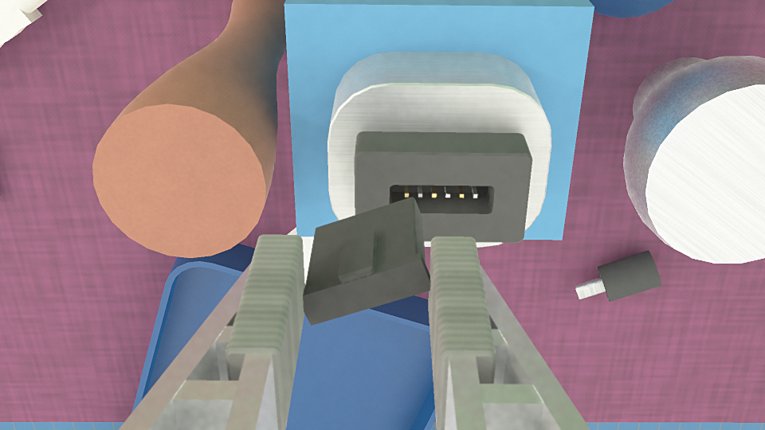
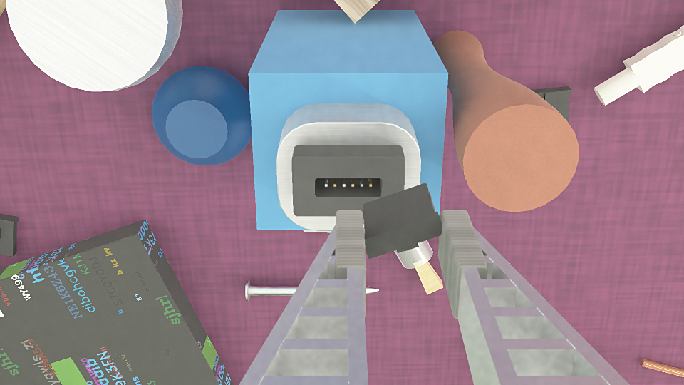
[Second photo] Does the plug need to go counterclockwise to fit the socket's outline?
No
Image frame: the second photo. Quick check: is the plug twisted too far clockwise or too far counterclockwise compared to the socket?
counterclockwise
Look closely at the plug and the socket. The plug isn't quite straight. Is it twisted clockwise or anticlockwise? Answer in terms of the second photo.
anticlockwise
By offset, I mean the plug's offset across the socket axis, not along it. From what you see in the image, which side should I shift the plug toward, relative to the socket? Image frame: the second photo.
The left
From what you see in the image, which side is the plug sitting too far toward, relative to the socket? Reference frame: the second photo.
The right
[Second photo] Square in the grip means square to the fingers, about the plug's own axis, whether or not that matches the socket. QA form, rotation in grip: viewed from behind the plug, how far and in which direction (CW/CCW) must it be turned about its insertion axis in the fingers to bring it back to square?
21° CW
